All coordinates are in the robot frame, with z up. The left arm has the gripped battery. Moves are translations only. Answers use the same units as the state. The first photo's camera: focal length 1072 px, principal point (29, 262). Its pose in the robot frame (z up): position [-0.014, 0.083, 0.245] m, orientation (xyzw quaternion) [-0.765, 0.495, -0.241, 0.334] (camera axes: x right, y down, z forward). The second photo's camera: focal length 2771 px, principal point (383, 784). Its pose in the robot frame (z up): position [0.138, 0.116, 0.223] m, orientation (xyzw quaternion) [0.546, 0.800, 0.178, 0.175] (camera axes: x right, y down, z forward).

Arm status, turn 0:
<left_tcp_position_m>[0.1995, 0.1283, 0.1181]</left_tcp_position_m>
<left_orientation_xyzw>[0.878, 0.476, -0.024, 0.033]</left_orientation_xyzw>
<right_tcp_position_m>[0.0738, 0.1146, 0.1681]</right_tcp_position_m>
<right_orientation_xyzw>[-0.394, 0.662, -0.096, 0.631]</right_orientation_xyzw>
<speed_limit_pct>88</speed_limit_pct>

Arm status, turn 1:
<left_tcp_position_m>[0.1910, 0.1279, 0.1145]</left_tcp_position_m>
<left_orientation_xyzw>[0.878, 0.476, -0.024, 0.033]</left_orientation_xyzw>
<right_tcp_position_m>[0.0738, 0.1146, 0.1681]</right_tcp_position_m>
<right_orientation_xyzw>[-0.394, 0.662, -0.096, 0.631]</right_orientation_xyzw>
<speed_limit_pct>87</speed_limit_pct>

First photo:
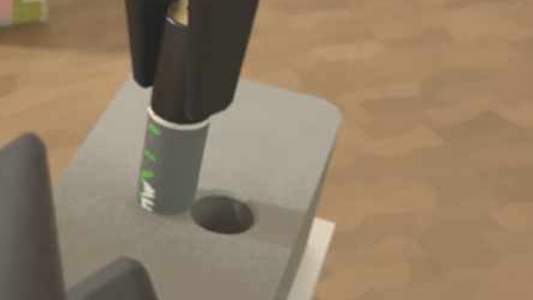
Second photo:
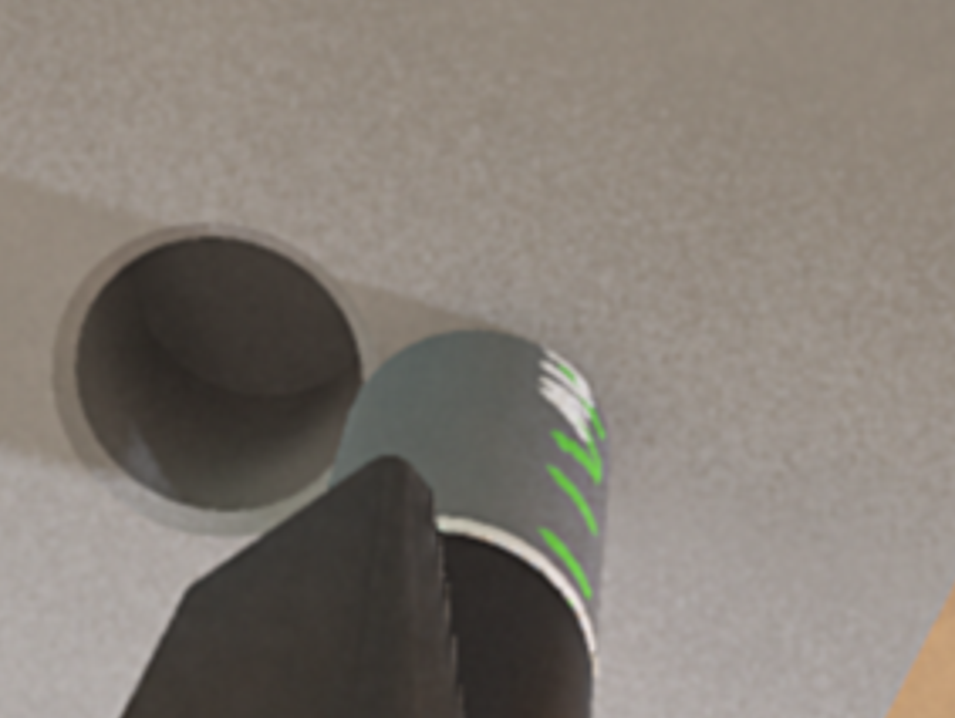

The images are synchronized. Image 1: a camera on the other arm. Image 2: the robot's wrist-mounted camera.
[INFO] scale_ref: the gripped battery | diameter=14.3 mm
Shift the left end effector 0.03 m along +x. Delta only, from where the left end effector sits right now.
[0.0300, 0.0000, 0.0000]
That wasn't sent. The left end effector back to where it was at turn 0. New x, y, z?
[0.1995, 0.1283, 0.1181]
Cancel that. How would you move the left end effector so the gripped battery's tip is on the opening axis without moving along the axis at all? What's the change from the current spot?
[0.0016, -0.0143, 0.0000]
